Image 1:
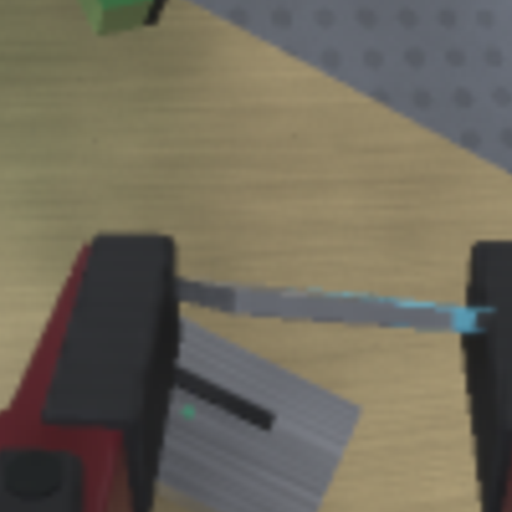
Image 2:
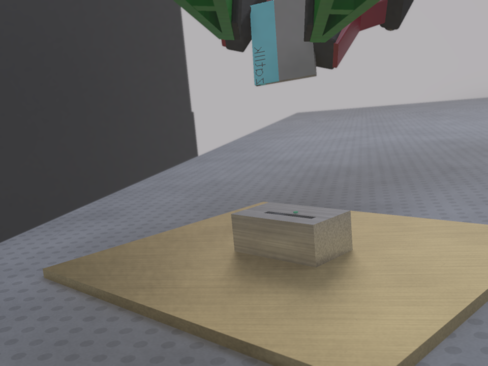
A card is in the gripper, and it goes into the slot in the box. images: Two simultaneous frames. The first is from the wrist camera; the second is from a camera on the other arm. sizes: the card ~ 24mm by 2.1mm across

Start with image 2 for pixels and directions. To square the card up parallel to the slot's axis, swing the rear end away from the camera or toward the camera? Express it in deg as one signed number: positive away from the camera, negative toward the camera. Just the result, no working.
-16

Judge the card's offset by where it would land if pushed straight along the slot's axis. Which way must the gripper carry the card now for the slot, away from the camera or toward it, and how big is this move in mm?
Away from the camera, 3.2 mm.

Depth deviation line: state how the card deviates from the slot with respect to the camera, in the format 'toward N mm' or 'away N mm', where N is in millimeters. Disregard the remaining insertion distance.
toward 3.2 mm

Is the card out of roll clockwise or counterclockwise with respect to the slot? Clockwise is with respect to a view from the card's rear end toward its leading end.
Counterclockwise

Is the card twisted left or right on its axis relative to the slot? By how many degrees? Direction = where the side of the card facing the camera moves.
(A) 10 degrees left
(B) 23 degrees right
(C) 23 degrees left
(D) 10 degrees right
B

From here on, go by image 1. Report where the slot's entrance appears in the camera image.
[200, 387]

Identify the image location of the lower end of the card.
[261, 294]

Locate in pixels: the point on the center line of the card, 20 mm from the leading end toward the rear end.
[323, 305]

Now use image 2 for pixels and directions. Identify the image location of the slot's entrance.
[288, 214]

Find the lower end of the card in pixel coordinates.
[285, 80]

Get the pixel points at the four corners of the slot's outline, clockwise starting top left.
[263, 212], [268, 211], [316, 217], [311, 218]

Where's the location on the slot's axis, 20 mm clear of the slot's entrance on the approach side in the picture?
[285, 165]

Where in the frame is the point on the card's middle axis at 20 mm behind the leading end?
[281, 29]

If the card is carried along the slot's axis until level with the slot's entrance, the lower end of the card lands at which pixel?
[295, 216]

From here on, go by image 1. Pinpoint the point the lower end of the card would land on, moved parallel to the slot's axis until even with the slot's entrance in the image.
[180, 370]
